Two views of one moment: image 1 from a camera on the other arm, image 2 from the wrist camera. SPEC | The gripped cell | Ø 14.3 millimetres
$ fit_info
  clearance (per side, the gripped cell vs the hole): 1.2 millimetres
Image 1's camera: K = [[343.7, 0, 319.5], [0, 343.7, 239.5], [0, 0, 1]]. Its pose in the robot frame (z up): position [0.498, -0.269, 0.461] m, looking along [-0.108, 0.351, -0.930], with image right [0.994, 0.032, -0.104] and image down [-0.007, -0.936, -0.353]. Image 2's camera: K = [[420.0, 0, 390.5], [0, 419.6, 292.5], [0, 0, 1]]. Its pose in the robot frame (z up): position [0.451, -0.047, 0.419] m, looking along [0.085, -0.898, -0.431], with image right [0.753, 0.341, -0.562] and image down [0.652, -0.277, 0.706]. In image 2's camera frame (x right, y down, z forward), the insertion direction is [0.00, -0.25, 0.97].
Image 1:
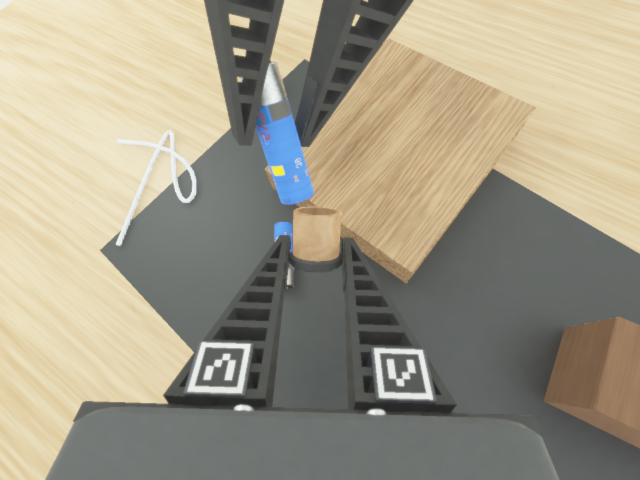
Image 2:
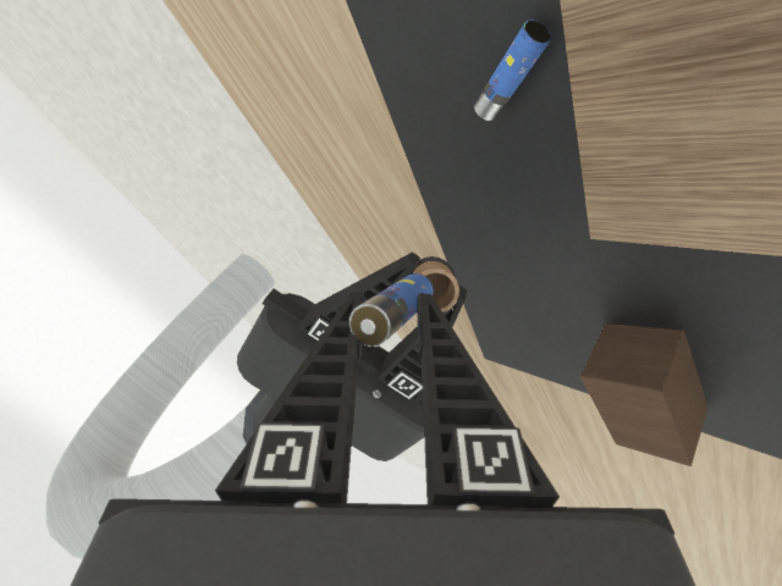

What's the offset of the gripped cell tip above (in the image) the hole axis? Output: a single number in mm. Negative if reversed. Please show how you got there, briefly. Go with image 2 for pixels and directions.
Tip at (416, 289), hole at (435, 291)
Gap along the axis ≈ 6.0 mm
Pushed straight in, it lands at (416, 286)
Its miss has a component of 5.0 px toward the top of the picture
Scale that way ≈ 2.21 px/mm
Offset = 5.0 / 2.21 = 2.3 mm
Answer: 2.3
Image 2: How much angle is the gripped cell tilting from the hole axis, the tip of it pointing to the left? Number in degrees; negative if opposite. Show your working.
Tip at (416, 289)
50 mm back along its center line: (369, 326)
If it were straight, that would be at (425, 328)
The difference has a component of 56.8 px to the left
At about 3.2 px/mm, that's 56.8 / 3.2 = 17.7 mm
Its rear end leans asin(17.7 / 50) = 21° that way, so its tip points to the right
Answer: -21
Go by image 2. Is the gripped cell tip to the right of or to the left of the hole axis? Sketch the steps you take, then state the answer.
Tip at (416, 289), hole at (435, 291)
Gap along the axis ≈ 6.0 mm
Pushed straight in, it lands at (416, 286)
Its miss has a component of 19.8 px to the left
Scale that way ≈ 2.28 px/mm
Offset = 19.8 / 2.28 = 8.7 mm
Answer: left
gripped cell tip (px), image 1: (297, 197)
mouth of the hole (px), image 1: (317, 211)
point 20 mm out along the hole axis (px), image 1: (319, 163)
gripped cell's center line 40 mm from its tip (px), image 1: (266, 96)
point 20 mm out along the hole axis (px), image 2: (440, 303)
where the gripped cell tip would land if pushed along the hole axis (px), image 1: (297, 211)
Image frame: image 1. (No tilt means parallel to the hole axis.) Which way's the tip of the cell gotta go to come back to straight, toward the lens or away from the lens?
Toward
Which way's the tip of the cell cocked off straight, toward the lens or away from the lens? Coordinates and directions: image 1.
Away
